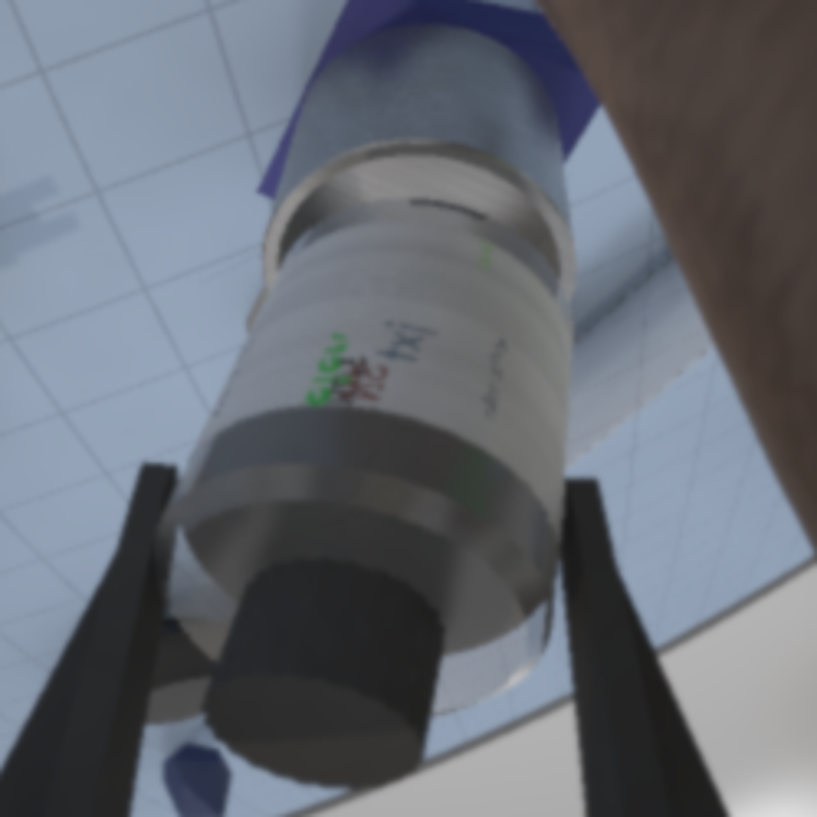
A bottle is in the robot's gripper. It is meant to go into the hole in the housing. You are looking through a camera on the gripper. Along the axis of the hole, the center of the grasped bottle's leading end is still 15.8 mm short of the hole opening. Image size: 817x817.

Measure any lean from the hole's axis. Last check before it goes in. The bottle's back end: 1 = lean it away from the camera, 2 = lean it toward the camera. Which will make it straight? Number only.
1
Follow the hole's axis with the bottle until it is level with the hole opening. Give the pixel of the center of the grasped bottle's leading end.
x=427, y=240
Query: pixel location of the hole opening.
x=418, y=276
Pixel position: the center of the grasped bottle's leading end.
x=422, y=317
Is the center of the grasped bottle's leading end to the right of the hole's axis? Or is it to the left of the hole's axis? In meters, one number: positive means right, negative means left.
+0.0009
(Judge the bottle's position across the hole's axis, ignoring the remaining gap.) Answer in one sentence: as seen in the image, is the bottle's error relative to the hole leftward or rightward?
Its error is rightward.
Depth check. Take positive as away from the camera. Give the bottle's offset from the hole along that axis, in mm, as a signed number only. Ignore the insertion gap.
-6.0
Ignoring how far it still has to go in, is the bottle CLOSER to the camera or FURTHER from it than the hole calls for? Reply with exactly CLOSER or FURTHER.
CLOSER
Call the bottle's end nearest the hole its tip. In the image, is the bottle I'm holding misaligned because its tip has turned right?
Yes
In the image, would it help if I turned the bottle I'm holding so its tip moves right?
No
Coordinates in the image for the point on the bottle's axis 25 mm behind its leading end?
x=385, y=462
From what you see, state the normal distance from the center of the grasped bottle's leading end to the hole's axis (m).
0.0061
